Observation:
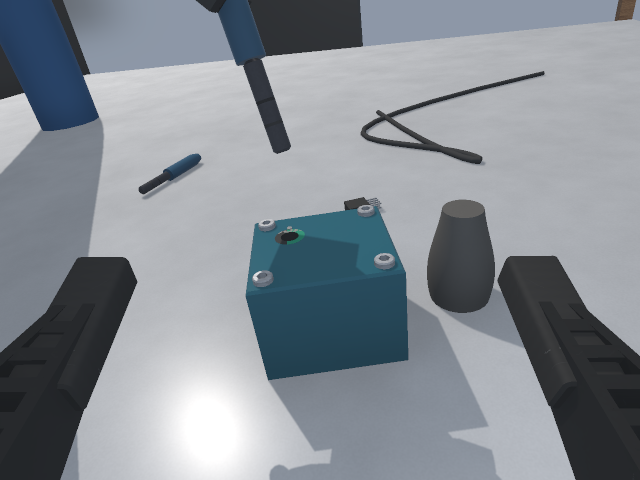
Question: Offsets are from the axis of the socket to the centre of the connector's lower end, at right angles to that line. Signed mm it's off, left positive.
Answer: -3.0 mm
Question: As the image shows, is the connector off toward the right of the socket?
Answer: Yes
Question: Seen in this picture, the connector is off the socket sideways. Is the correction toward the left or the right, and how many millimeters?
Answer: Toward the left, 3.0 mm
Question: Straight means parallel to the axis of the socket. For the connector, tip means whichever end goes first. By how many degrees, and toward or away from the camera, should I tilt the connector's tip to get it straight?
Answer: 15 degrees, away from the camera.
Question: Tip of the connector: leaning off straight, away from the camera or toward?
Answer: Toward
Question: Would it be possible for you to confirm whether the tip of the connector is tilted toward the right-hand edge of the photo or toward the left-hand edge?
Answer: It is tilted toward the right-hand edge.
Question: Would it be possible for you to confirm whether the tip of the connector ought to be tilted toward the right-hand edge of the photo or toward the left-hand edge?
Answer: It ought to be tilted toward the left-hand edge.
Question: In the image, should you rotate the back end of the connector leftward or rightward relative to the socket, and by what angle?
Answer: Rightward, 9°
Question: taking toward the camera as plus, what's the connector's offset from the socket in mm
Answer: -1.3 mm
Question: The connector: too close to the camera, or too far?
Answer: Too far
